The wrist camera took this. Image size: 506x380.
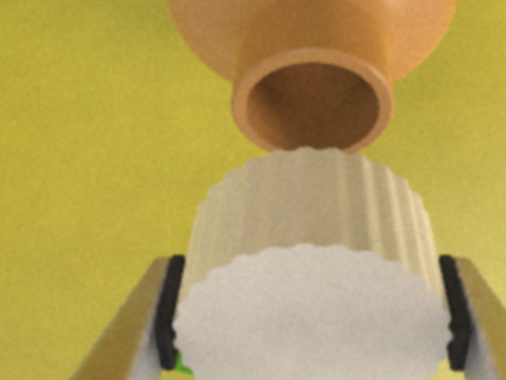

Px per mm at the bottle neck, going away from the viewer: 3.0
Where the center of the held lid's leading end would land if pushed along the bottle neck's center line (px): (310, 105)
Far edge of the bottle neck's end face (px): (312, 161)
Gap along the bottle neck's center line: 32.4 mm
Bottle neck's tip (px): (312, 111)

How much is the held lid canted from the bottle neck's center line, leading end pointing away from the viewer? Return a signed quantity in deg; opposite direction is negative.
9

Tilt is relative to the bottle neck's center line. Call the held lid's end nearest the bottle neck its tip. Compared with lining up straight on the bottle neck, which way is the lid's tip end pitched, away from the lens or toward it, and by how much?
Away from the lens, 9°
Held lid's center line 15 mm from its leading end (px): (312, 313)

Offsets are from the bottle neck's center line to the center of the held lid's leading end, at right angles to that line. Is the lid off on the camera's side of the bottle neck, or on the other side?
the camera's side
